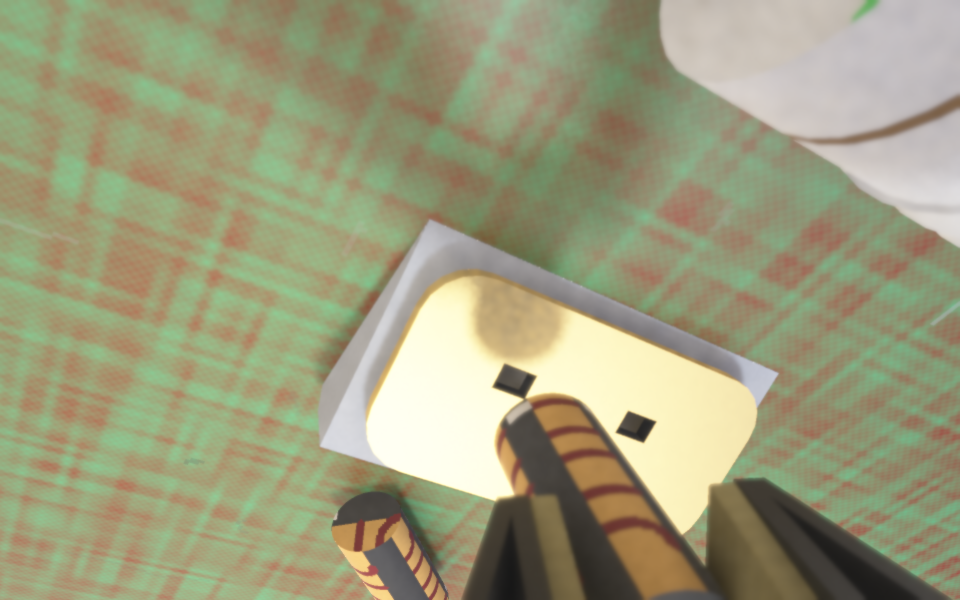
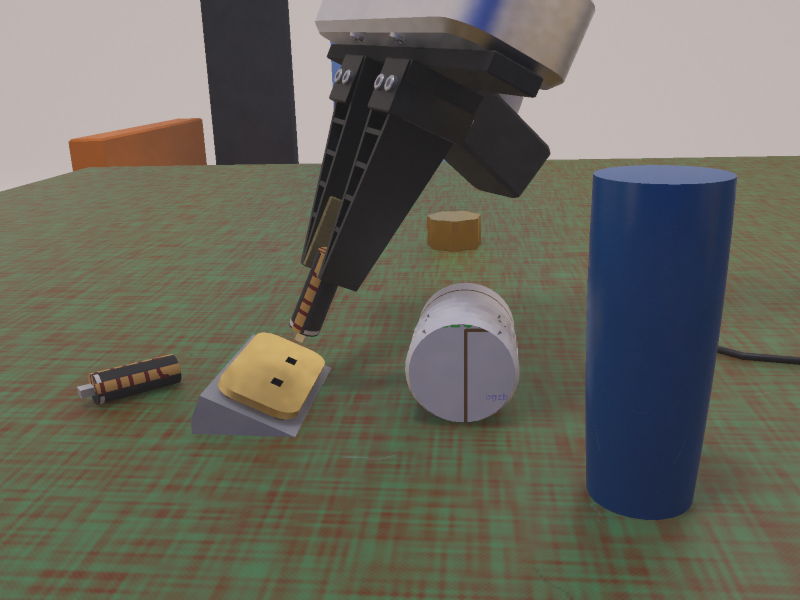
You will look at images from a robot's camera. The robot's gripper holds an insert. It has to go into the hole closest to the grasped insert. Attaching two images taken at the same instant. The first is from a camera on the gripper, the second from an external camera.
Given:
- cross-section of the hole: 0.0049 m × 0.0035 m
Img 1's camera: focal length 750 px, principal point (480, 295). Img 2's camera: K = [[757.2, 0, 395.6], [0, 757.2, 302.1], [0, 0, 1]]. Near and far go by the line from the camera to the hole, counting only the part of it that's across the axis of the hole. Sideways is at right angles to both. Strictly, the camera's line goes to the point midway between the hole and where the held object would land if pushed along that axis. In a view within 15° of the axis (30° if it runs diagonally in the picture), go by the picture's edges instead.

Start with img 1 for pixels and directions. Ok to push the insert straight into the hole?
Yes. It's lined up and straight, so guide it straight in.
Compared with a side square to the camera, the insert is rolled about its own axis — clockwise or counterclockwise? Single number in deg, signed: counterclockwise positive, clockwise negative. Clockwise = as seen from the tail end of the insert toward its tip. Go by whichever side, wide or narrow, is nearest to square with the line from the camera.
35
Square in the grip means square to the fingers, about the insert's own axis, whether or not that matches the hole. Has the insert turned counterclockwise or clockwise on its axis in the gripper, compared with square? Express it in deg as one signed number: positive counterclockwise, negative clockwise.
-30
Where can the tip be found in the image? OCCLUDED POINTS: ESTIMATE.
(535, 418)
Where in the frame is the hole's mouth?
(514, 381)
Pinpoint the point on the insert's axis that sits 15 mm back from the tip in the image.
(579, 493)
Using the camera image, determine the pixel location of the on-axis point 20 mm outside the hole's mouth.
(565, 468)
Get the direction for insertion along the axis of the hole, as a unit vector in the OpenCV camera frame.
[-0.22, -0.34, 0.91]
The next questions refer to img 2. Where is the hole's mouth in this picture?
(291, 360)
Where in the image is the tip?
(299, 339)
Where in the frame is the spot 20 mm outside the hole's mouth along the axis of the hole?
(310, 313)
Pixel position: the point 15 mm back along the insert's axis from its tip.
(314, 303)
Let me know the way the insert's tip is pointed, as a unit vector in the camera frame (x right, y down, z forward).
[-0.38, 0.87, 0.32]
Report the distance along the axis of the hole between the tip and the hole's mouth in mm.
9.3 mm
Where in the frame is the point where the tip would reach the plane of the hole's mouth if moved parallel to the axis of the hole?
(291, 360)
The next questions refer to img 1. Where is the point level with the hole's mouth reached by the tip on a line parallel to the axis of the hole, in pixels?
(514, 382)
